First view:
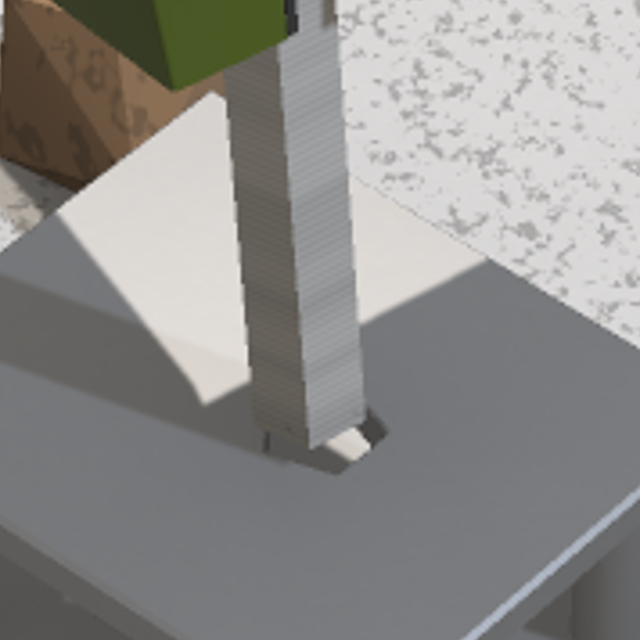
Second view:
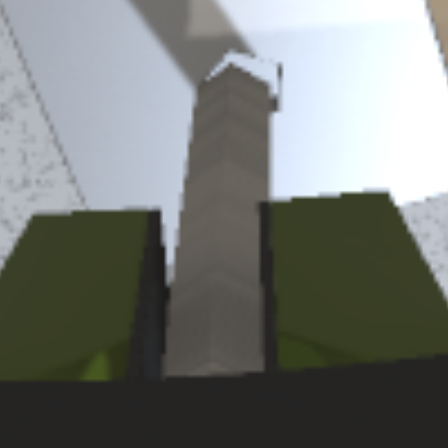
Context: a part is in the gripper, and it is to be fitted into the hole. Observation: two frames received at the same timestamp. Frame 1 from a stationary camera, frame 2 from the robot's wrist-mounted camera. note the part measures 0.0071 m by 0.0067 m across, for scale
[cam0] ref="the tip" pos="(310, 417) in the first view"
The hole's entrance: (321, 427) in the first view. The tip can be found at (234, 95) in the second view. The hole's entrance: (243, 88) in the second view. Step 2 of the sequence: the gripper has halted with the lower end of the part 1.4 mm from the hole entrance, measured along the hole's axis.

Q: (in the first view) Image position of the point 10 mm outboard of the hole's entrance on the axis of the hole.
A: (323, 314)

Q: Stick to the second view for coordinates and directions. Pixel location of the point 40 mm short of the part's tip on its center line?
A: (219, 325)

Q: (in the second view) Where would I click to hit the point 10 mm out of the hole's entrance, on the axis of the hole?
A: (244, 140)

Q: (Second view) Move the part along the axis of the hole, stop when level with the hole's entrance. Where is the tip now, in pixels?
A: (234, 88)

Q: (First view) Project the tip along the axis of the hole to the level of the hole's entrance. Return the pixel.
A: (310, 432)

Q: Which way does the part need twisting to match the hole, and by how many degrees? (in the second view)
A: Counterclockwise, 13°

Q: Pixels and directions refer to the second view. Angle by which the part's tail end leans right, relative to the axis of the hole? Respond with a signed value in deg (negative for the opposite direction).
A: -2

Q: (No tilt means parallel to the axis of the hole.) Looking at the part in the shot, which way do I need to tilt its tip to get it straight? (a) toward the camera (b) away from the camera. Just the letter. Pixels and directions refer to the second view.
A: a

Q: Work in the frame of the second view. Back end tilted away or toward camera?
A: toward

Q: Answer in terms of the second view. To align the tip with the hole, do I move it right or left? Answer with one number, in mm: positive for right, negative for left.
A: 0.9

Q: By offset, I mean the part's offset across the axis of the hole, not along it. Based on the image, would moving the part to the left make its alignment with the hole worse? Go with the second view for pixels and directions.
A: Yes
